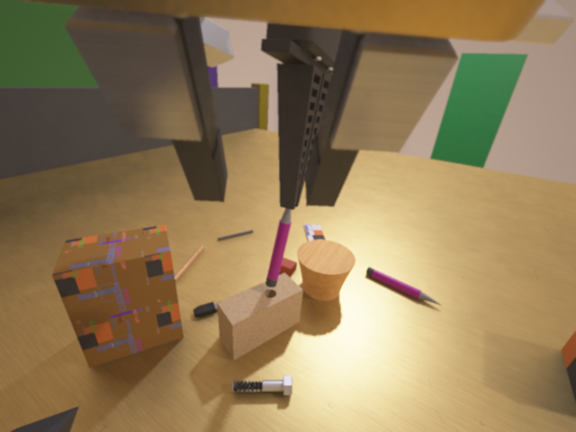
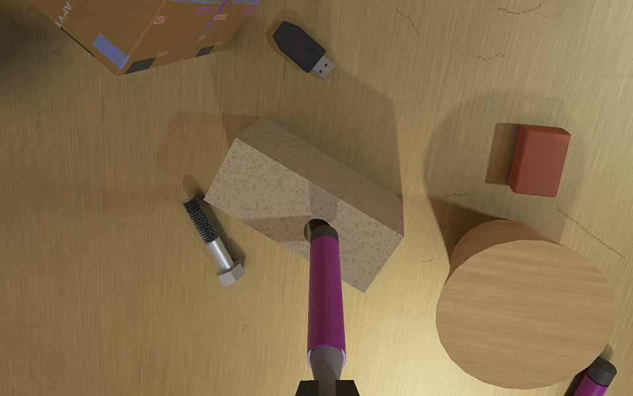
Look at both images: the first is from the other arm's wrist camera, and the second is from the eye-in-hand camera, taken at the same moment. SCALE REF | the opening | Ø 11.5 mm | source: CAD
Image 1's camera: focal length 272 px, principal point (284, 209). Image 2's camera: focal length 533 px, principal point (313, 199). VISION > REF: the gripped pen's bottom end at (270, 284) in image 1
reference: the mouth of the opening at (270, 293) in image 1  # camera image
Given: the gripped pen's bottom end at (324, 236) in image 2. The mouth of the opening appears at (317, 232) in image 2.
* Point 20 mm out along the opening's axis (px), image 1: (271, 276)
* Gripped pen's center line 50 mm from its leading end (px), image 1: (281, 238)
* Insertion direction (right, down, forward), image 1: [-0.06, 0.90, 0.44]
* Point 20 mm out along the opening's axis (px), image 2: (310, 253)
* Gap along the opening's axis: 7.2 mm
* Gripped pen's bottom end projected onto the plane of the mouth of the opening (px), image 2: (326, 228)
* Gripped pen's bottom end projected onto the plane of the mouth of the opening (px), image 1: (270, 290)
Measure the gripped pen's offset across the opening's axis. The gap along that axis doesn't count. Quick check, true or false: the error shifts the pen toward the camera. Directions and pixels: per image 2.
True
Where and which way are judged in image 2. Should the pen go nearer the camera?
No
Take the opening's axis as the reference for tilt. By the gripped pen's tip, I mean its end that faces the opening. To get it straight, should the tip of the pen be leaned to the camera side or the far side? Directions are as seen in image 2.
Lean it 3.8° to the far side.
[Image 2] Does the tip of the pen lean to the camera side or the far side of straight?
It leans to the camera side, by 3.8°.
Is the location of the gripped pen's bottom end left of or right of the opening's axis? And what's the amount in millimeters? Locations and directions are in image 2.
Right, 2.9 mm
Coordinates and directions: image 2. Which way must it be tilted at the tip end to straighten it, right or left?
right
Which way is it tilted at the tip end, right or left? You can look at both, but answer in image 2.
left
